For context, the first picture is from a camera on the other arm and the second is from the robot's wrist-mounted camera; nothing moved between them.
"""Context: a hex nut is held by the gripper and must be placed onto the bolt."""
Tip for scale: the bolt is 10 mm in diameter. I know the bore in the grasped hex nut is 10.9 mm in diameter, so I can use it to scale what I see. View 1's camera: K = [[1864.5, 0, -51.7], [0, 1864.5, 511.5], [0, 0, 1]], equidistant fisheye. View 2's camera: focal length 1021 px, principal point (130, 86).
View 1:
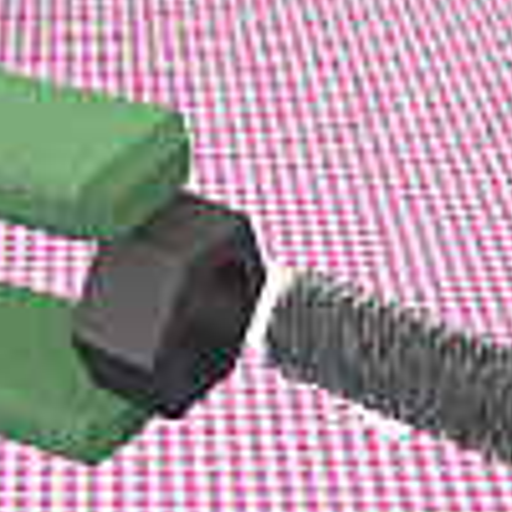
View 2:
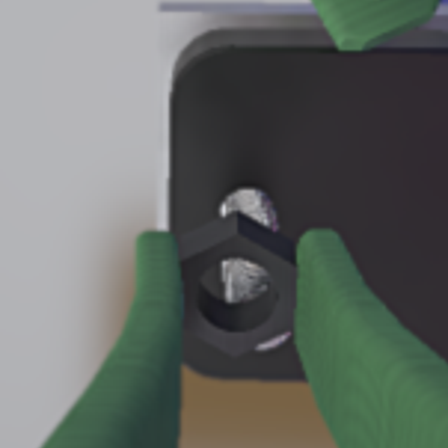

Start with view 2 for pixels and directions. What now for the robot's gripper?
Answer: Shift the hex nut 0.003 m right and 0.010 m farther from the camera. Then guide it straight on.
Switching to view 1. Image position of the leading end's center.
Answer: (214, 320)
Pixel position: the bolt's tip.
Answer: (290, 319)
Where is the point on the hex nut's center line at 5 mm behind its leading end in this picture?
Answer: (164, 299)
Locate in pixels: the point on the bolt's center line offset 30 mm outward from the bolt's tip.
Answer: (14, 214)
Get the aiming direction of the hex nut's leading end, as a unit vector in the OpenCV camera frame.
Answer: [0.78, 0.40, -0.48]
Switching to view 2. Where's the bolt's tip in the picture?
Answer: (260, 320)
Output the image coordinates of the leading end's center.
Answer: (235, 267)
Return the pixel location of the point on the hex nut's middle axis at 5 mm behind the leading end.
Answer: (235, 284)
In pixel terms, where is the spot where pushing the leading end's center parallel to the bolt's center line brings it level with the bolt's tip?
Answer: (235, 261)
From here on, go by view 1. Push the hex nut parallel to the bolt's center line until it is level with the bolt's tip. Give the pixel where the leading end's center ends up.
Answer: (236, 329)
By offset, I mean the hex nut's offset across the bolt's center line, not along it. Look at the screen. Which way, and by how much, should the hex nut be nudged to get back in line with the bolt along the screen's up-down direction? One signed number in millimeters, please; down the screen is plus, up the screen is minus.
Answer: -2 mm
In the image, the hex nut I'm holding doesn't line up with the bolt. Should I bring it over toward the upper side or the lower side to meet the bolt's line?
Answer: upper
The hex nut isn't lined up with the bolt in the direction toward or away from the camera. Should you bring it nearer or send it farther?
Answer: Farther
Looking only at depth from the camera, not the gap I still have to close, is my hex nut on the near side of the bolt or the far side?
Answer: It's on the near side.
